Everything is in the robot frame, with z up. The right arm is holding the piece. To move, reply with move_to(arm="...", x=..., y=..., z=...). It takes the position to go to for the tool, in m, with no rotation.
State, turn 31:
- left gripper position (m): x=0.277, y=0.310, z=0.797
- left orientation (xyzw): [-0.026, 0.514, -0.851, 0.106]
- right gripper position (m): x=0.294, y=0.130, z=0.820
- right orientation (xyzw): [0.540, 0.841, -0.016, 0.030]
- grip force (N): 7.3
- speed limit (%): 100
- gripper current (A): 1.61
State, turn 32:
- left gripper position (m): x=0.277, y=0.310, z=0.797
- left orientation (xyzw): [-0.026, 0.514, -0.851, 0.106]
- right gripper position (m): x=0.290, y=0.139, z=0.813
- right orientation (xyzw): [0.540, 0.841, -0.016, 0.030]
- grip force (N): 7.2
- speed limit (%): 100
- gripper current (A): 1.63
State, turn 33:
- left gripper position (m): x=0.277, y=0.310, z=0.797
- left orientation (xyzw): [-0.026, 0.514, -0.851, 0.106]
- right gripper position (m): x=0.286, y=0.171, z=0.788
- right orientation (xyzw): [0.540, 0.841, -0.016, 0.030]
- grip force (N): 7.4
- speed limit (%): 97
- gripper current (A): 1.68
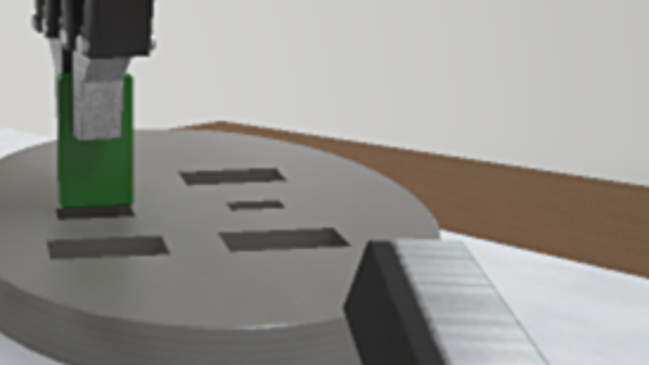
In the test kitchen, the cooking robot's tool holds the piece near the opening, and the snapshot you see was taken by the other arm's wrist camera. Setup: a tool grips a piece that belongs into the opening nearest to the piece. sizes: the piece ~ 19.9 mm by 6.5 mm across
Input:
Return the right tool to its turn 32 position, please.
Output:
move_to(arm="right", x=0.290, y=0.139, z=0.813)
